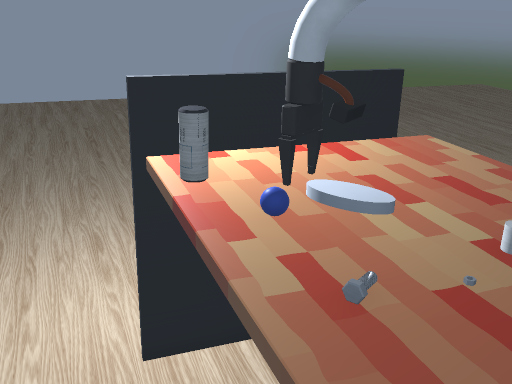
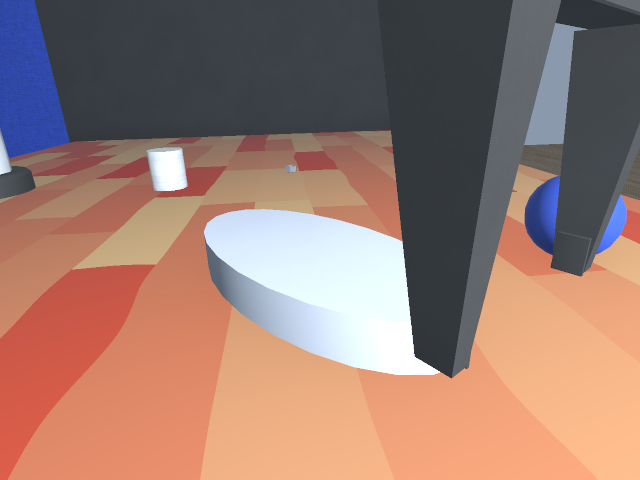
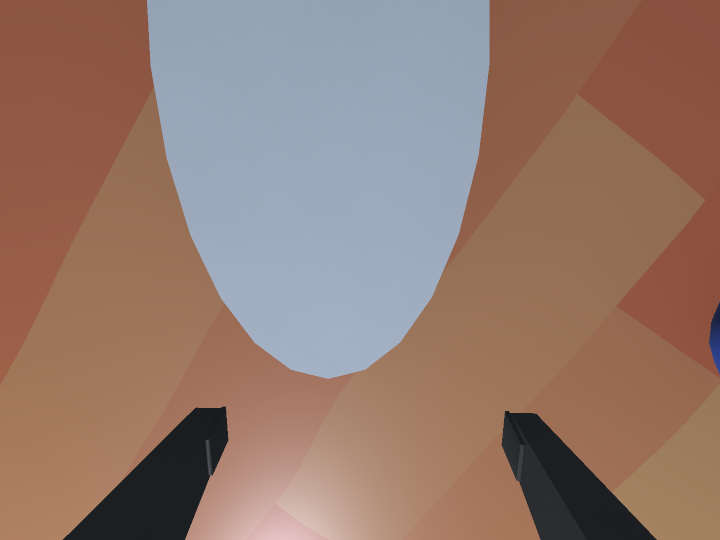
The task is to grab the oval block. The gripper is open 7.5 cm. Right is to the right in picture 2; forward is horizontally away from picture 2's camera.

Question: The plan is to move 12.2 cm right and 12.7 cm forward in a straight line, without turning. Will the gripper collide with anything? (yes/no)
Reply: yes
